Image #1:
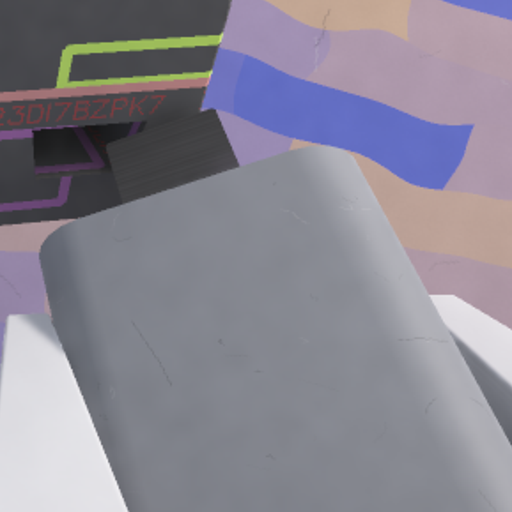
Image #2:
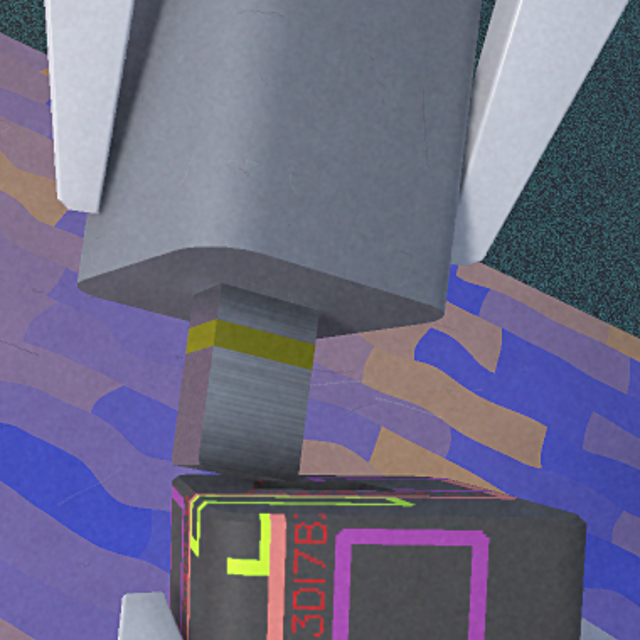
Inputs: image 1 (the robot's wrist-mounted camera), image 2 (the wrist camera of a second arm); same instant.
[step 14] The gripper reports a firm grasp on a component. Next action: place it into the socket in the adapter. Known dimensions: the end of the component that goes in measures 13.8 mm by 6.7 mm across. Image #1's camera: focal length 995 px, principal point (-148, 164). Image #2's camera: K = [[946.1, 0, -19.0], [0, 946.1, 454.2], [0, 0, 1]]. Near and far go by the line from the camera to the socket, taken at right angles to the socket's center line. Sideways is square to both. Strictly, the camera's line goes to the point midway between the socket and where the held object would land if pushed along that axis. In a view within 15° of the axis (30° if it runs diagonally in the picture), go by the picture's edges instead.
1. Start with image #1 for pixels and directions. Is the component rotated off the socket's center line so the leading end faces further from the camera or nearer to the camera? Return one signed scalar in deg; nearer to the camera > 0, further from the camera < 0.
3
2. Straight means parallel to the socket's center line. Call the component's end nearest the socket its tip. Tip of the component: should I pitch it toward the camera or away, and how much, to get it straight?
Away, 3°
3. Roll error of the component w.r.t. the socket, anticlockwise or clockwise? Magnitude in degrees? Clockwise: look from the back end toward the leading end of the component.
Anticlockwise, 28°
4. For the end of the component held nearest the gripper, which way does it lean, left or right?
left
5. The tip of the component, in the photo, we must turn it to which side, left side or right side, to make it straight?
left
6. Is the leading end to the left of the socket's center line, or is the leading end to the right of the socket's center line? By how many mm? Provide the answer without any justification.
Right, 9 mm
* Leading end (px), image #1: (164, 142)
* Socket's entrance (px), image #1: (85, 150)
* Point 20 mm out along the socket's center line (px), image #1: (149, 255)
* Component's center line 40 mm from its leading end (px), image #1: (268, 426)
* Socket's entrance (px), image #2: (315, 485)
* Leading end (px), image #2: (229, 472)
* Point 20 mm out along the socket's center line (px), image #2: (320, 306)
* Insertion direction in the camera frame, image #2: [0.00, 1.00, 0.09]
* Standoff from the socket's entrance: 2 mm
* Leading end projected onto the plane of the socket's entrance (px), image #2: (228, 486)
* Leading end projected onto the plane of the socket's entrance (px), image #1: (159, 135)
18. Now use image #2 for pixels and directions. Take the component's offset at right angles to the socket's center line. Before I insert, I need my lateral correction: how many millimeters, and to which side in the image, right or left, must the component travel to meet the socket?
9 mm, right
